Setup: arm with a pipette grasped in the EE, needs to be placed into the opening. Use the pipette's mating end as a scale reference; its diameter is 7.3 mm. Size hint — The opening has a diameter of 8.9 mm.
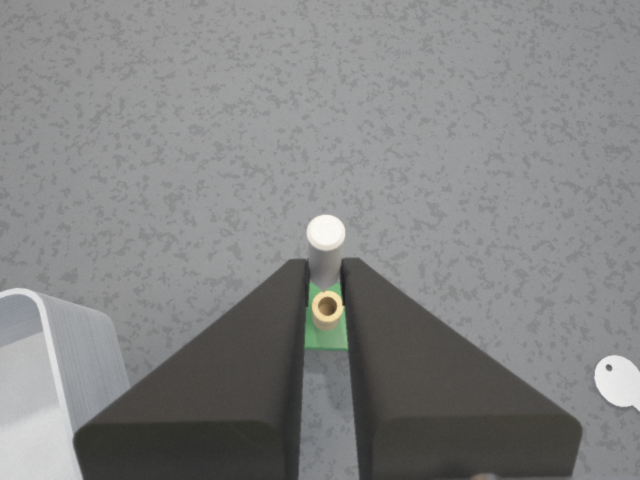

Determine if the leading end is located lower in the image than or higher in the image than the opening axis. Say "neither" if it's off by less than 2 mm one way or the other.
neither
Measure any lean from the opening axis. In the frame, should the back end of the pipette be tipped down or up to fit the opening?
down
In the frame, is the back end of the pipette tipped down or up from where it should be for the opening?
up
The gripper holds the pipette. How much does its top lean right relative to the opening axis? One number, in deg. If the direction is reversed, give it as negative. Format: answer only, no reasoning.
0
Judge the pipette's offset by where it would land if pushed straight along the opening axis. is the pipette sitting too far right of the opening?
no
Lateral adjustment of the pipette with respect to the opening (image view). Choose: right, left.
Right
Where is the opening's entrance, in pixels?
[327, 306]
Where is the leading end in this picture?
[323, 290]
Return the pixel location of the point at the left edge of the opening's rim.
[317, 306]
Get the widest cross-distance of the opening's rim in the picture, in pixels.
19
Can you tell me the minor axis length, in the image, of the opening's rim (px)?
19
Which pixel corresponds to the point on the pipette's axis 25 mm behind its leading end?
[324, 270]
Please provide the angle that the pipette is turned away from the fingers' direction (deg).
42
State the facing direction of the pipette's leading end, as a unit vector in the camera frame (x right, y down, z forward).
[-0.01, 0.36, 0.93]
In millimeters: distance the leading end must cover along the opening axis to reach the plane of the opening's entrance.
Hard to tell when looking along the axis: about 31 to 51 mm. A look from the side would settle it.
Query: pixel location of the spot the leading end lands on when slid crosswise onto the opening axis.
[330, 289]
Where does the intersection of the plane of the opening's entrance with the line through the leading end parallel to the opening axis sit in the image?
[321, 307]
